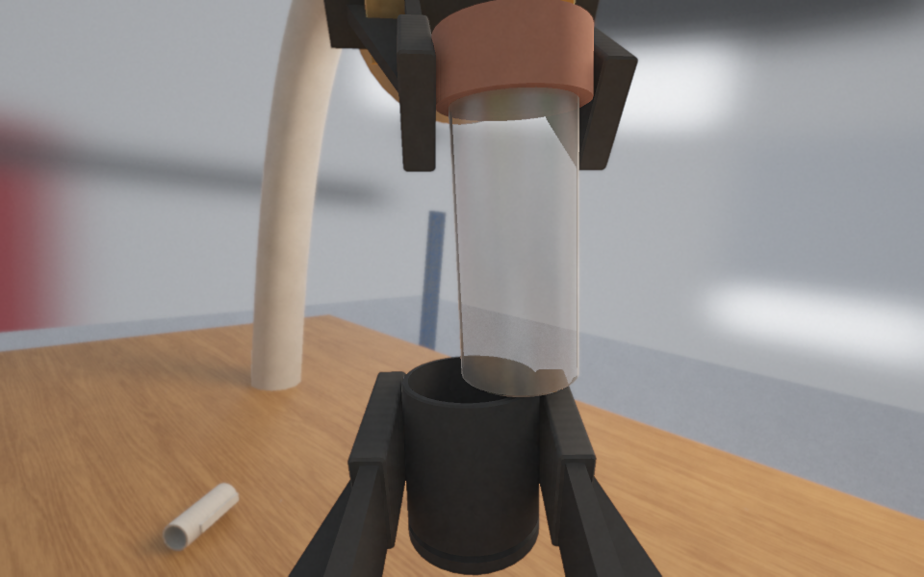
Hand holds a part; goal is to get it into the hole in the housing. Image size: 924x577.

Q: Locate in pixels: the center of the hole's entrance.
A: (470,376)
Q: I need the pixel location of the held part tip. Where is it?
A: (519,374)
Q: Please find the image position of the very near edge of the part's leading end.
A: (523,397)
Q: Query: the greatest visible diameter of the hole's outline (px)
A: 125
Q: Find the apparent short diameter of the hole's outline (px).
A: 46
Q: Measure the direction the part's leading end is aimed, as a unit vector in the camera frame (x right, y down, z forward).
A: [0.04, 0.98, 0.17]
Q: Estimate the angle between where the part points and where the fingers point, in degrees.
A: 57
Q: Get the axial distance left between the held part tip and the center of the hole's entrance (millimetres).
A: 0.8
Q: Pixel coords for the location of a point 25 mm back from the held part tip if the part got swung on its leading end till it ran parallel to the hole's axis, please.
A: (518,269)
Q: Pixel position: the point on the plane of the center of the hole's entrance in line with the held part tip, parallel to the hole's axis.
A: (519,377)
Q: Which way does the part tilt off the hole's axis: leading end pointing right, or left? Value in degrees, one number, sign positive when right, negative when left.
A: +1
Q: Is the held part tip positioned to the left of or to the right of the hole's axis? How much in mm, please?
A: 11.7 mm right
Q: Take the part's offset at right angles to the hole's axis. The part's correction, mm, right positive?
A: -11.7 mm
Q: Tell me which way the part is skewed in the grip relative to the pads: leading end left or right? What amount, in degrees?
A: 1° right
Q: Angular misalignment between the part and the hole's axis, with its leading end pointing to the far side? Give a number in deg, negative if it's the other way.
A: +2
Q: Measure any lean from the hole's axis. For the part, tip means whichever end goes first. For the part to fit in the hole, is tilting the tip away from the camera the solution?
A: No
